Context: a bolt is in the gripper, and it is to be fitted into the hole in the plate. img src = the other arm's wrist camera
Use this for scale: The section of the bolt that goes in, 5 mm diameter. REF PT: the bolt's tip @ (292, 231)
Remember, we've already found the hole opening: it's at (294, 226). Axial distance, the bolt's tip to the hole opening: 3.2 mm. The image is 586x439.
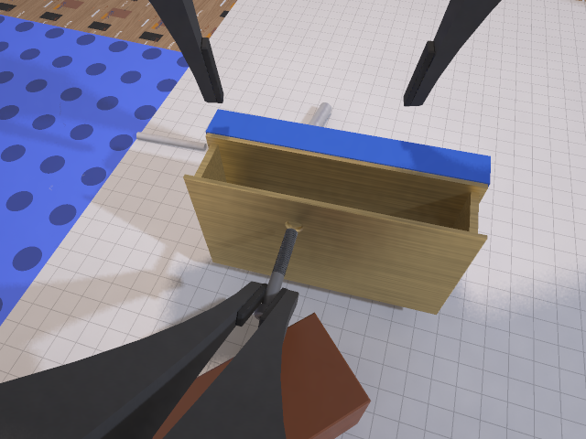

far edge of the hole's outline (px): (292, 230)
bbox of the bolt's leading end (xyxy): [286, 228, 297, 235]
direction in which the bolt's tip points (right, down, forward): [0.26, -0.79, 0.55]
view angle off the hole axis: 57.6°
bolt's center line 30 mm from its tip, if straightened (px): (269, 300)
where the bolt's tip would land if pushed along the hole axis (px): (294, 225)
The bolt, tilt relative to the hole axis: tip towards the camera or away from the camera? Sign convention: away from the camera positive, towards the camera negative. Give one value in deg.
0.0
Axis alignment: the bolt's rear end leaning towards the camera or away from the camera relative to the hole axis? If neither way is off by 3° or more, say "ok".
ok
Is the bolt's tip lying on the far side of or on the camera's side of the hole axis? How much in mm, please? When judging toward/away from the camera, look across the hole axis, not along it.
camera's side, 0.9 mm
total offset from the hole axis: 0.9 mm
